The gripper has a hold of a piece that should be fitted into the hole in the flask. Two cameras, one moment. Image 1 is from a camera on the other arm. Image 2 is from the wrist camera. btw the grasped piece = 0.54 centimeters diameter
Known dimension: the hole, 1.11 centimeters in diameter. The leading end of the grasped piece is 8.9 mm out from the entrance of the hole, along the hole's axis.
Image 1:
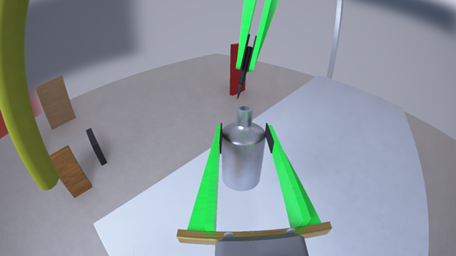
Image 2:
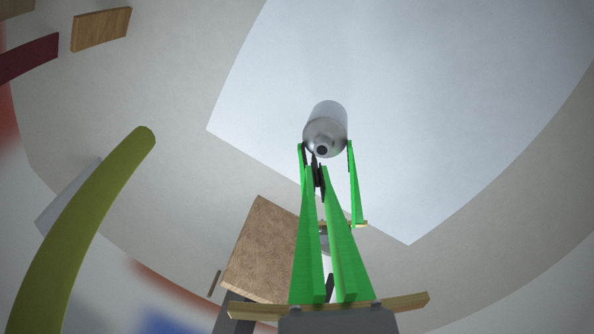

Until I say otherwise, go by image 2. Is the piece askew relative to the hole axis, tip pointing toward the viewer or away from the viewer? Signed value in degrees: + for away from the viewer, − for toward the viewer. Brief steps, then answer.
Tip at (312, 151)
50 mm back along its center line: (317, 180)
If it were straight, that would be at (304, 180)
The difference has a component of 2.4 px toward the viewer
At about 1.06 px/mm, that's 2.4 / 1.06 = 2.3 mm
Its rear end leans asin(2.3 / 50) = 3° that way, so its tip points away from the viewer
Answer: 3

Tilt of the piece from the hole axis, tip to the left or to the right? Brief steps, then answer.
Tip at (312, 151)
50 mm back along its center line: (317, 180)
If it were straight, that would be at (304, 180)
The difference has a component of 12.6 px to the right
At about 1.29 px/mm, that's 12.6 / 1.29 = 9.8 mm
Its rear end leans asin(9.8 / 50) = 11° that way, so its tip points to the left
Answer: left

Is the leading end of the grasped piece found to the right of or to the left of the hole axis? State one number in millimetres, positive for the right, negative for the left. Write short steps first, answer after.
Tip at (312, 151), hole at (321, 150)
Gap along the axis ≈ 8.9 mm
Pushed straight in, it lands at (313, 147)
Its miss has a component of 8.4 px to the left
Scale that way ≈ 1.01 px/mm
Offset = 8.4 / 1.01 = 8.3 mm
Answer: -8.3

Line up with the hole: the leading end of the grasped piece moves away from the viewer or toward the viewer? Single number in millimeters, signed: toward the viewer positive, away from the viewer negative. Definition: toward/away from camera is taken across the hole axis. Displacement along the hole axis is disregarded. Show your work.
Image 2: tip at (312, 151), hole at (321, 150)
Image 1: tip at (237, 99), hole at (244, 108)
Let g be the gap along the axis, d the offset away from image 2's camera, and s the offset to the right in image 2
s ≈ -8.3 mm
In image 2 it looks 3.2 mm out along the axis: 0.46 g + 0.89 d + 0.03 s = 3.2
In image 1 it looks 9.2 mm out along the axis: 0.92 g - 0.38 d - 0.1 s = 9.2
Solving: g = 8.8 mm, d = -0.7 mm
Answer: -0.7
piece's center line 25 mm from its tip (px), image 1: (243, 76)
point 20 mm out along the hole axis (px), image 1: (245, 89)
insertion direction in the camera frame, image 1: [0.00, 0.87, 0.49]
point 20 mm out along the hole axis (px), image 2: (319, 160)
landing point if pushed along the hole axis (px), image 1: (237, 106)

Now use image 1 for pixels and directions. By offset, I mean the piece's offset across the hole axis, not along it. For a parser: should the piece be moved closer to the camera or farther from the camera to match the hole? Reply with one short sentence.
It should be moved closer to the camera.

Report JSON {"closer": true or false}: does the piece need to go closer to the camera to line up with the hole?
{"closer": true}

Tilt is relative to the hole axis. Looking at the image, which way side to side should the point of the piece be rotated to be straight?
Right
